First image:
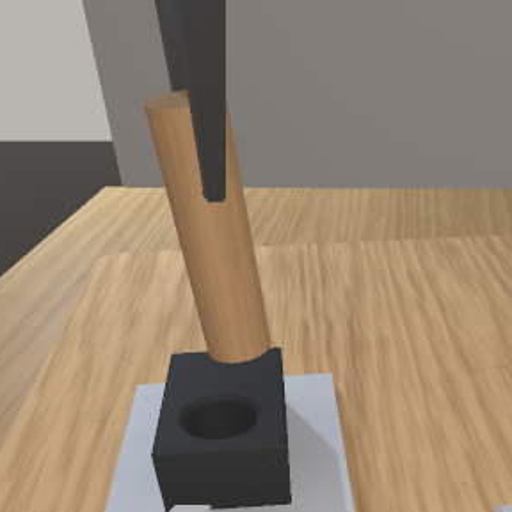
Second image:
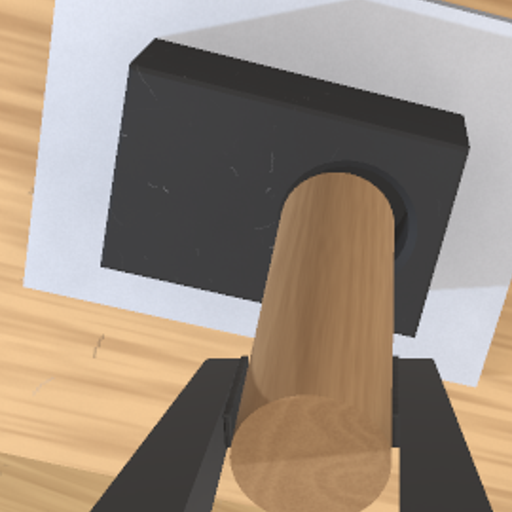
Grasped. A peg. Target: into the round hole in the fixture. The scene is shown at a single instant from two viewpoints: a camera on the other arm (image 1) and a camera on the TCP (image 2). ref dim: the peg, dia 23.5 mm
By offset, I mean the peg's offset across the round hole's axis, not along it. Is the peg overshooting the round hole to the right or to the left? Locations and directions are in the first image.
right

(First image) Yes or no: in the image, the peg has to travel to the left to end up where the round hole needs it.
Yes

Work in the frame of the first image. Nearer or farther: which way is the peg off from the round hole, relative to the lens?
Farther

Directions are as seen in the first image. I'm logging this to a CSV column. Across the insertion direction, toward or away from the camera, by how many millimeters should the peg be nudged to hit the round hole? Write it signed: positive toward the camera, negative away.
2.2

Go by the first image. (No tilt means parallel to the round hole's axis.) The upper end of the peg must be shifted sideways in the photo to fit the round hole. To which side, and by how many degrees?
Right, 5°

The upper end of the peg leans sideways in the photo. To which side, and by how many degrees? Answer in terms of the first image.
Left, 5°

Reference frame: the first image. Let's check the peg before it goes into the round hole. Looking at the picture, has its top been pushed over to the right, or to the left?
Left
